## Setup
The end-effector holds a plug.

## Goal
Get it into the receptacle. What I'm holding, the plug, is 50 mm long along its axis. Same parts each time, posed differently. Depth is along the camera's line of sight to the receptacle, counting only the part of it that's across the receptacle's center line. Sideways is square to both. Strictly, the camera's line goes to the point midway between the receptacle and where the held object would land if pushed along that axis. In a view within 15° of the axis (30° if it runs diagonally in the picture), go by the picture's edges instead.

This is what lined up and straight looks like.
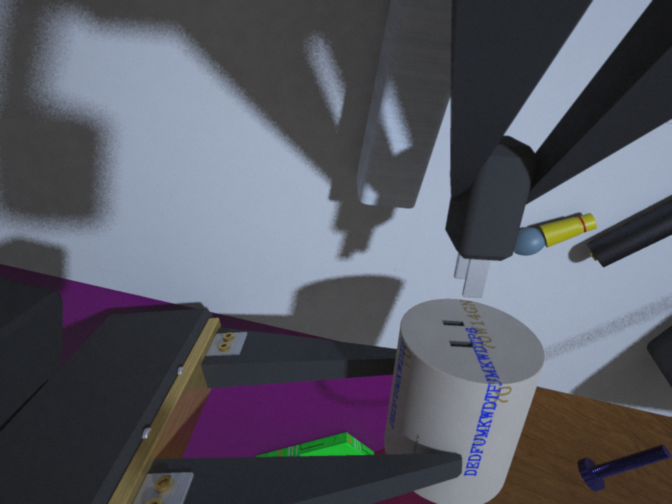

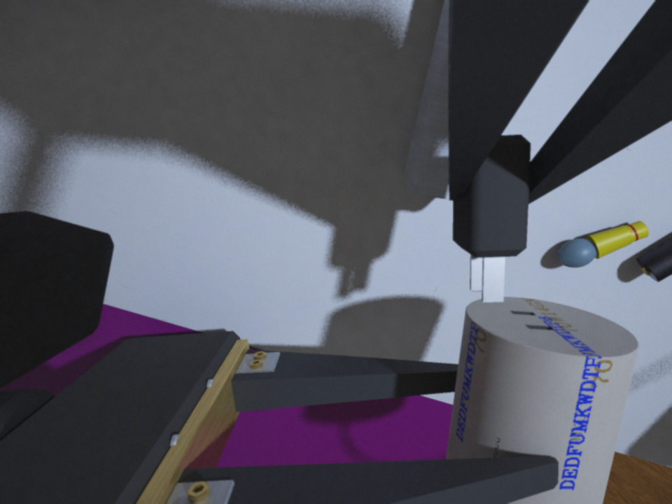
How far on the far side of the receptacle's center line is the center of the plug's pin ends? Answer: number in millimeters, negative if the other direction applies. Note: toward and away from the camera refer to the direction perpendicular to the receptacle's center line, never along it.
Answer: -7

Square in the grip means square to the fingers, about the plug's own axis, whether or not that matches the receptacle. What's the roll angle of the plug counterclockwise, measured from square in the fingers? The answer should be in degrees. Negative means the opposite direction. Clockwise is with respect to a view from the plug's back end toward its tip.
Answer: -0.1

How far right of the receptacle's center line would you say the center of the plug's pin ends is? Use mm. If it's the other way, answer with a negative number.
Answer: -15

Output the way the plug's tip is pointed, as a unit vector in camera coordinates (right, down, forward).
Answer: [0.05, 0.98, 0.19]

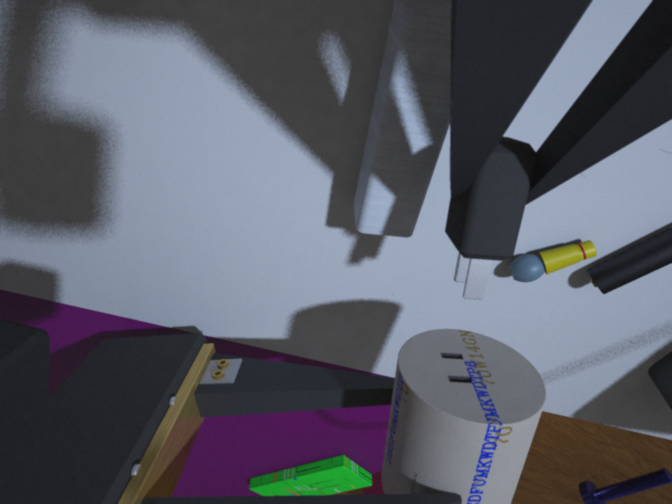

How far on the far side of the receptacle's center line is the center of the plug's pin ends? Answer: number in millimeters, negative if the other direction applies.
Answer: 5

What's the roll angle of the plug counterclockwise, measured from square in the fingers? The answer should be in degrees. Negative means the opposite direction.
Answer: 0.0

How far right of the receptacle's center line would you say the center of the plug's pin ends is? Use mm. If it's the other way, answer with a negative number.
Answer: -2

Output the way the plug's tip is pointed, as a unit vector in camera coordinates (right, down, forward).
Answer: [-0.06, 0.93, 0.37]

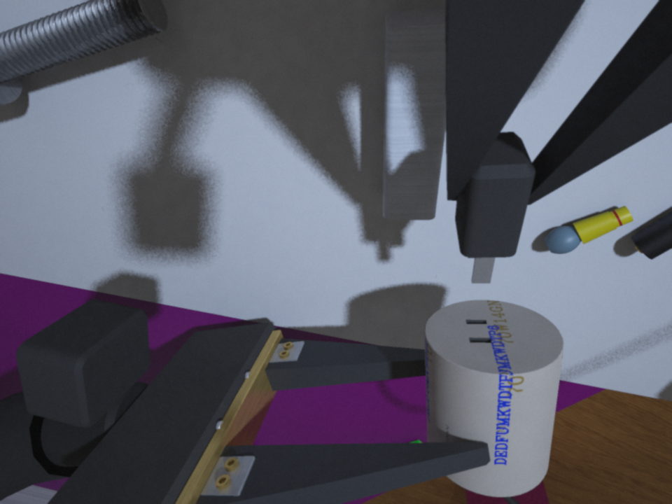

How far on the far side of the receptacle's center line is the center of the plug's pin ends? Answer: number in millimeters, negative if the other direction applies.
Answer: -2

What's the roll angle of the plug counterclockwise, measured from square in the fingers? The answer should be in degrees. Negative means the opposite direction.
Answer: -3.2

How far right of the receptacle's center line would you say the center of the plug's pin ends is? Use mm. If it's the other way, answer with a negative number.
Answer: -1

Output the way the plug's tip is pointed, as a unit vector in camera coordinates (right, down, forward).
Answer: [0.12, 0.72, 0.68]

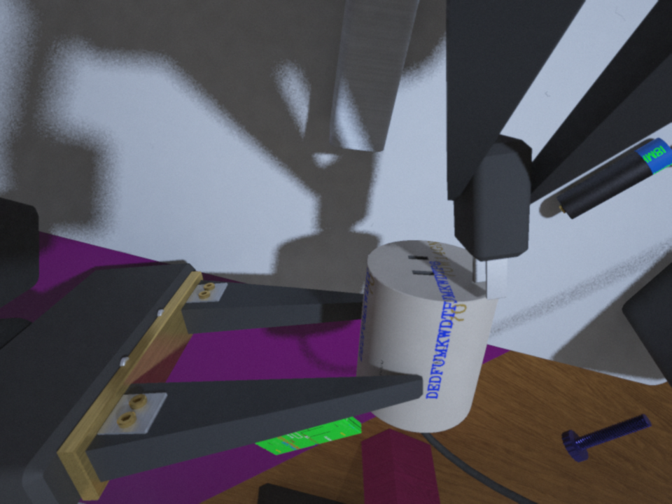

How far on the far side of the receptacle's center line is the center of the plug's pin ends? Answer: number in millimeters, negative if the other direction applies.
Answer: -12

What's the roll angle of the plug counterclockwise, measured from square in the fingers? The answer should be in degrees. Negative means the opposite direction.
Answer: 3.6

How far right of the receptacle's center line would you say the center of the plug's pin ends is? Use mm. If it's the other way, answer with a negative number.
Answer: 25

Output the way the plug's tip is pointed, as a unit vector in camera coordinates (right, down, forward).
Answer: [0.13, 0.92, 0.37]

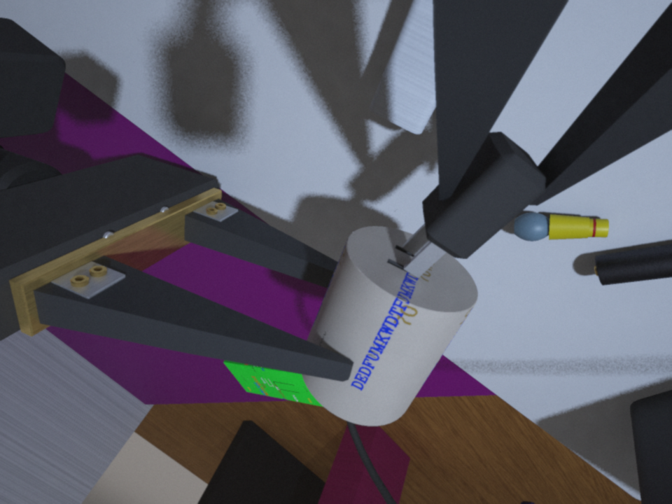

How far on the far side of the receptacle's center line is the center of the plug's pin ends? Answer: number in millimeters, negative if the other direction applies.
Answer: -3

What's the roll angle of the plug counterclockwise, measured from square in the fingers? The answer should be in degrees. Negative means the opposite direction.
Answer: -3.6

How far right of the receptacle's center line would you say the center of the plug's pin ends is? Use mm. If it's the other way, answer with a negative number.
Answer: 3

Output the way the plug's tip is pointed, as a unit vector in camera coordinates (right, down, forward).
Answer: [-0.56, 0.64, 0.53]
